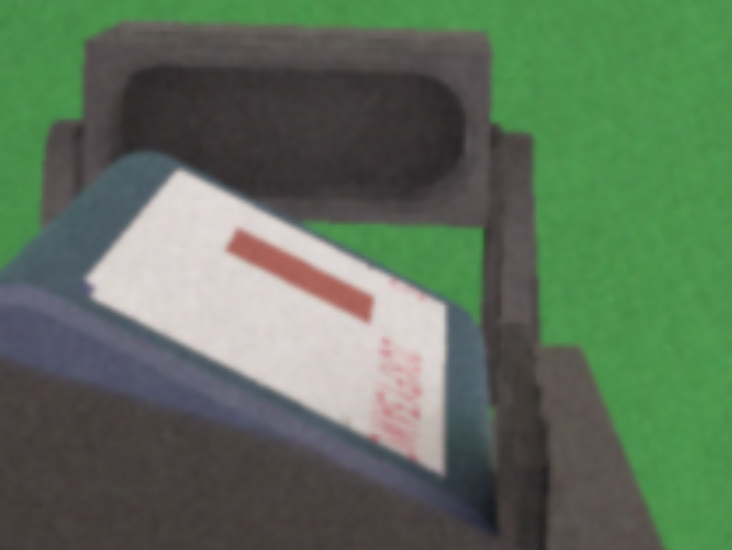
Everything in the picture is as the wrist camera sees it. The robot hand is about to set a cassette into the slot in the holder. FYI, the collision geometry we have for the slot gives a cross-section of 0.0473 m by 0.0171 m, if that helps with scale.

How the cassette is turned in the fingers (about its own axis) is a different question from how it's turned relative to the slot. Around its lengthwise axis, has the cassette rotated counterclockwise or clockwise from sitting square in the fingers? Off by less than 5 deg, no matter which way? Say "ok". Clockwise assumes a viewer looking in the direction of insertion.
Clockwise

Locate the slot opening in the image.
(286, 135)

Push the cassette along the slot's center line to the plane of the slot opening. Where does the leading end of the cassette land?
(317, 197)

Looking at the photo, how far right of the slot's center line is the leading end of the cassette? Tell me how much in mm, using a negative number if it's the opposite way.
4.0

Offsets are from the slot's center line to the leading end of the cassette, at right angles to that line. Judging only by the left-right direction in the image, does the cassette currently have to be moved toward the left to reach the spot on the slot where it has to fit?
Yes

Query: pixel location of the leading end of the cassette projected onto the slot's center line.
(245, 208)

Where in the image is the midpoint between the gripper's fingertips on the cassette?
(240, 415)

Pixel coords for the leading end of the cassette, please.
(285, 286)

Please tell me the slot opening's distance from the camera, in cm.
25.5 cm

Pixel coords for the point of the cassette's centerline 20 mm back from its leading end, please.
(267, 333)

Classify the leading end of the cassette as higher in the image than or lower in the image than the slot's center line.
Lower

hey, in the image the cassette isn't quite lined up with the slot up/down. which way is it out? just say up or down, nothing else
down

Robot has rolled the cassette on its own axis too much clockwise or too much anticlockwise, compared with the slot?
clockwise

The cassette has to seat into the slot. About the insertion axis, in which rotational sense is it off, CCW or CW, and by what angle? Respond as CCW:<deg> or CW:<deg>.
CW:26

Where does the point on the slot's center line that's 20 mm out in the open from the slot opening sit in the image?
(272, 159)

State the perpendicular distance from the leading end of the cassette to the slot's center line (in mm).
9.2
